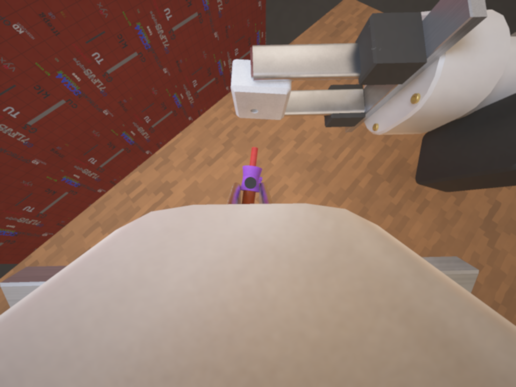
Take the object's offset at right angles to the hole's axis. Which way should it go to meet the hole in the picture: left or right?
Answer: Left
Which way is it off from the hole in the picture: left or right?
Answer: Right
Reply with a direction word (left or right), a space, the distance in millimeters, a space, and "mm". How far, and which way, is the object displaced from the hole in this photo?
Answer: right 1.7 mm
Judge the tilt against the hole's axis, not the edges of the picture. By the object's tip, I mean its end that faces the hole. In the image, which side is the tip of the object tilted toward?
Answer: Right
